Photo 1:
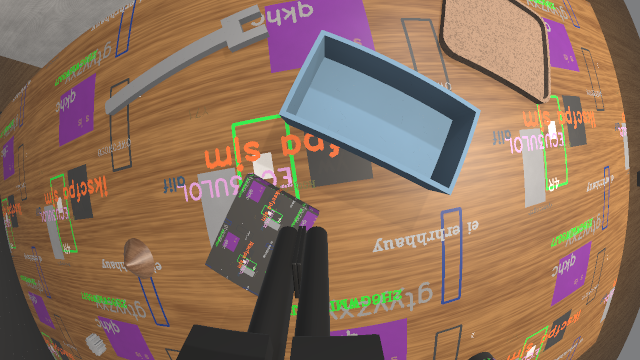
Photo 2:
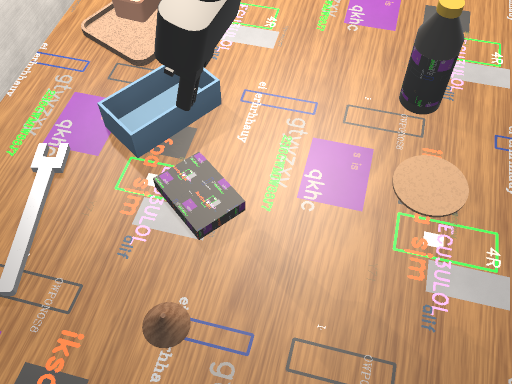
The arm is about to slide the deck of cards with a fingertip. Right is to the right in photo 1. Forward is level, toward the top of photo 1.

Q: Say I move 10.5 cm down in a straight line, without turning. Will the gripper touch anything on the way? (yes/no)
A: yes
